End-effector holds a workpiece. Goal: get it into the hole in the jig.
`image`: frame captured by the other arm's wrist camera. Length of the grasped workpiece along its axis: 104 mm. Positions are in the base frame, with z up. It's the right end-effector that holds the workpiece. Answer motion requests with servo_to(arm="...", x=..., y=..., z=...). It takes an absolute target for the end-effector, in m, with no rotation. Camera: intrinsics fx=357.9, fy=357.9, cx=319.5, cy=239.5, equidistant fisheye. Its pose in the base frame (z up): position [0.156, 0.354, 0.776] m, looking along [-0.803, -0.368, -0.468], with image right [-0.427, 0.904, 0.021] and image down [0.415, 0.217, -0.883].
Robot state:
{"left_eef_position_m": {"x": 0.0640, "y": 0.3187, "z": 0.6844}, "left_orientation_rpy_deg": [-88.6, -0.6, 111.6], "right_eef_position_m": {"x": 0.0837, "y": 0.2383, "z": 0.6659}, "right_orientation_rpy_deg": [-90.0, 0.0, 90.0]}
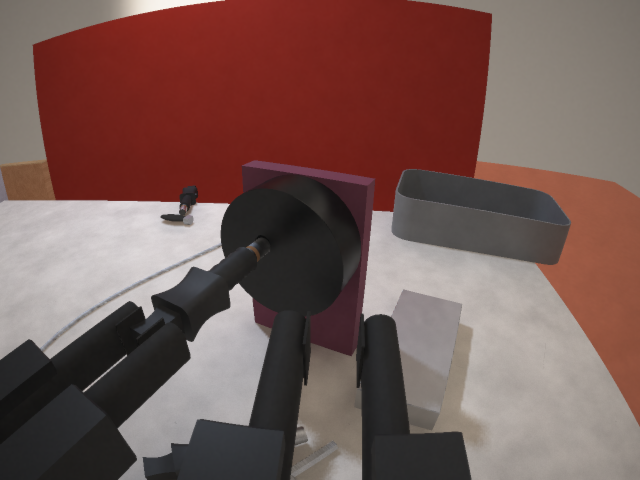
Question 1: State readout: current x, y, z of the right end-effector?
{"x": 0.0837, "y": 0.2383, "z": 0.6659}
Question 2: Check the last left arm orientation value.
[-88.6, -0.6, 111.6]
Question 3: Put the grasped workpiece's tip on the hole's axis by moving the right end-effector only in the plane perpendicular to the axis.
servo_to(arm="right", x=0.0837, y=0.2366, z=0.6658)
